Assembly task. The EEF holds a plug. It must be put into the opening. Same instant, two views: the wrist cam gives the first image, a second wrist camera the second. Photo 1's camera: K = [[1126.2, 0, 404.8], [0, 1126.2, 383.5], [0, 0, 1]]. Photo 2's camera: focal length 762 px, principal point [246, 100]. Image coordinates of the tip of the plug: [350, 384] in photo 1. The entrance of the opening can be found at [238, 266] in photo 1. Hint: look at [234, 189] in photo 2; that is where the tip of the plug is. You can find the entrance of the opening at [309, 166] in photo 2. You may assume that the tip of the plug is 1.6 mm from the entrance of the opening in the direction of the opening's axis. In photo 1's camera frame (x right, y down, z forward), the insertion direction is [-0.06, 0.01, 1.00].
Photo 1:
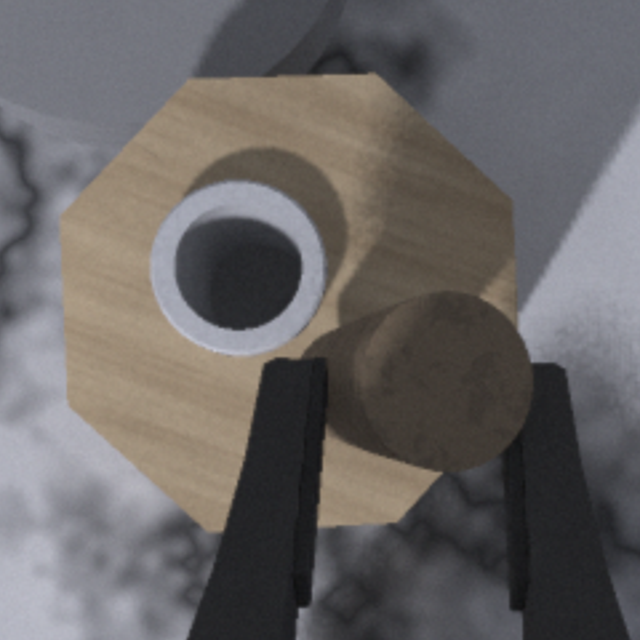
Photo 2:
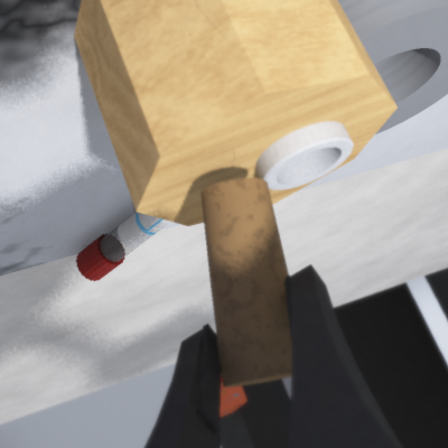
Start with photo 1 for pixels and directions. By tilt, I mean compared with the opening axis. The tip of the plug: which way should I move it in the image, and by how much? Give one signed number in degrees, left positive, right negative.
-13°

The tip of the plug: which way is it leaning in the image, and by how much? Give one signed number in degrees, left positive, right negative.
13°

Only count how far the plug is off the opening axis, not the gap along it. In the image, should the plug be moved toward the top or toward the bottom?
Top

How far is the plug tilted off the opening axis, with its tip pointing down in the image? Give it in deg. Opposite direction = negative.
0
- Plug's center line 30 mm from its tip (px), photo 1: [436, 382]
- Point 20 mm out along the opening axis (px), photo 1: [218, 241]
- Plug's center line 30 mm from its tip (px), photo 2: [262, 358]
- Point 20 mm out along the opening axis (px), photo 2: [353, 258]
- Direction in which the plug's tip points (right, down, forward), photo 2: [-0.17, -0.91, 0.38]
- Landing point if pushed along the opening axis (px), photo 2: [231, 181]
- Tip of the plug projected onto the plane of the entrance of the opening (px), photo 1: [350, 384]
